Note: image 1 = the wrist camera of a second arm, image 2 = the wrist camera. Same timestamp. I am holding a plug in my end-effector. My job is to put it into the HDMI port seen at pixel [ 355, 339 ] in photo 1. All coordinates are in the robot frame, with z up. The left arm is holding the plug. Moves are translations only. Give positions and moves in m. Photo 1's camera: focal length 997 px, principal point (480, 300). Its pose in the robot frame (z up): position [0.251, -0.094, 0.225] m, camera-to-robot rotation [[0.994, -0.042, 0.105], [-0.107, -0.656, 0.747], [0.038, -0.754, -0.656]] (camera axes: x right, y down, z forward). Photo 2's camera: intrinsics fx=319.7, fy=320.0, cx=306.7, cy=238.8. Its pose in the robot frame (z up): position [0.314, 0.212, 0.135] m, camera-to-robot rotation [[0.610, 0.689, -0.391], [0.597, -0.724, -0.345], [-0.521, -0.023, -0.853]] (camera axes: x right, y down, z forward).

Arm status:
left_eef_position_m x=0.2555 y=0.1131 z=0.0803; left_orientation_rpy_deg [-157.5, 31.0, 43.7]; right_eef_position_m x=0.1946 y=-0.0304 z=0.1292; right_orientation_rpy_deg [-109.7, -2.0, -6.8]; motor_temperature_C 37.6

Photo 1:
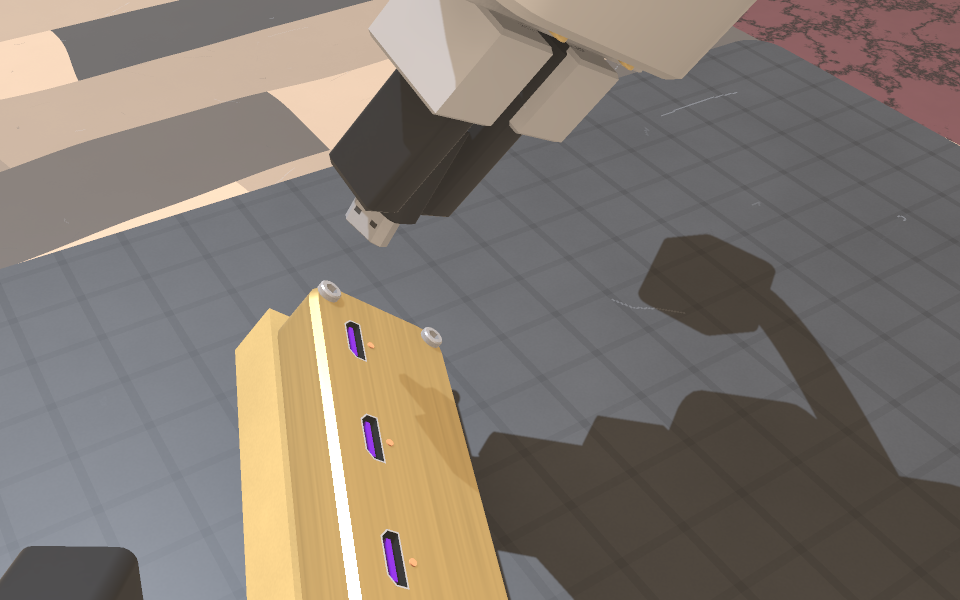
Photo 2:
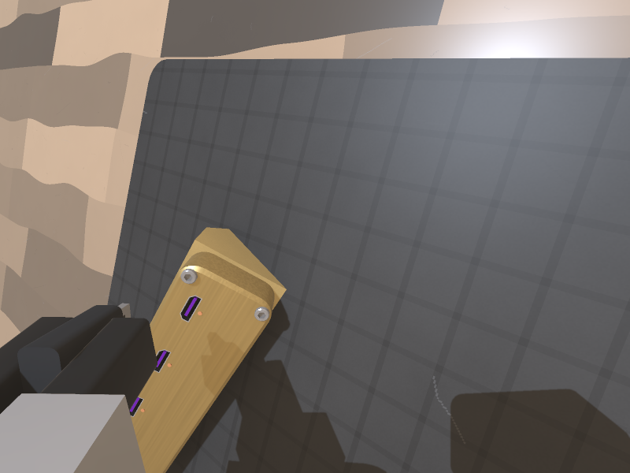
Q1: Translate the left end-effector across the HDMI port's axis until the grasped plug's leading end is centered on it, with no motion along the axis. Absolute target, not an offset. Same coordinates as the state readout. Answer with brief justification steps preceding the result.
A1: Now at x=0.2555 y=0.1131 z=0.0803
Move by x=0.0138 y=-0.0031 z=-0.0103
x: 0.2555 + 0.0138 = 0.2693
y: 0.1131 - 0.0031 = 0.1100
z: 0.0803 - 0.0103 = 0.0700
Answer: x=0.2693 y=0.1100 z=0.0700
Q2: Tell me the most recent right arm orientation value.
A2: [-109.7, -2.0, -6.8]
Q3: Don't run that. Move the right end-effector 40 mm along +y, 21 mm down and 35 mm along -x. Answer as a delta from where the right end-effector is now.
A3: x=-0.0350 y=0.0400 z=-0.0210
